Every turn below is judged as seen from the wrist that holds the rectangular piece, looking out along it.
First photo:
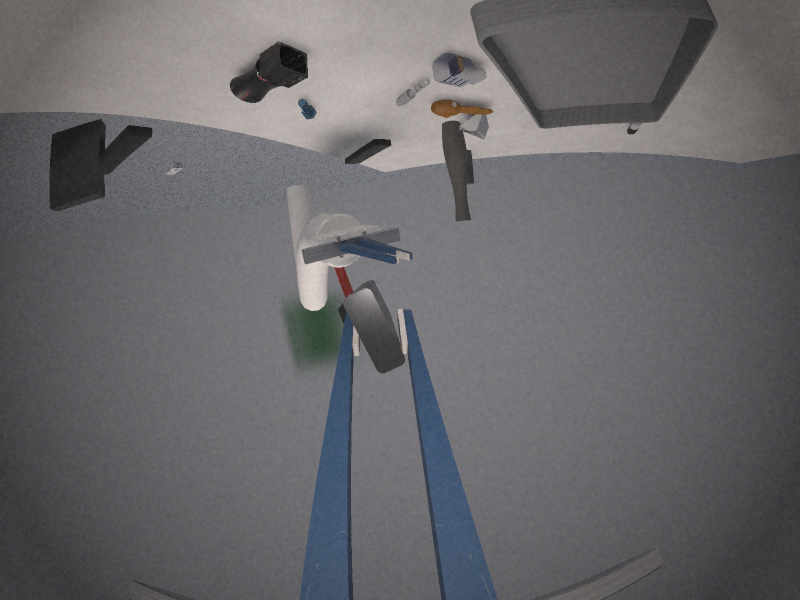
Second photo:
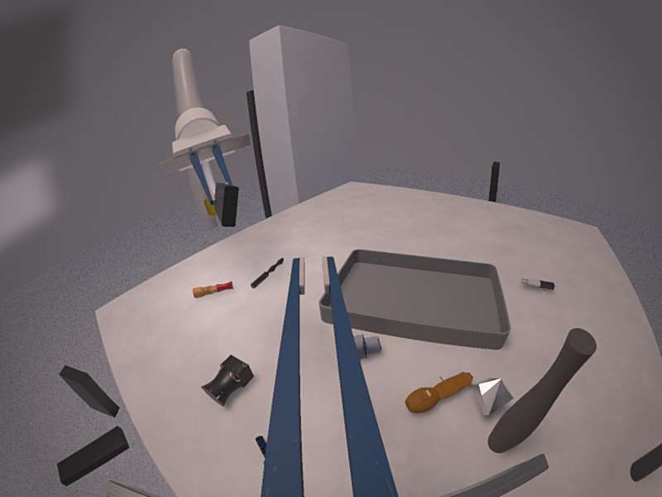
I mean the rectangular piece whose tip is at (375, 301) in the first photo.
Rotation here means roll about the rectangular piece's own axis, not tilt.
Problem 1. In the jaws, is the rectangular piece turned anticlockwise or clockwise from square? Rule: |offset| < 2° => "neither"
anticlockwise

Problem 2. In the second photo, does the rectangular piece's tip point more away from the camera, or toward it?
toward

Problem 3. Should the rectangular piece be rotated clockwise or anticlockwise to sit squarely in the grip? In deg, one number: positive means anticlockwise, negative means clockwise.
-24

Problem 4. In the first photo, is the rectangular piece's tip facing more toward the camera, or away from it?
away
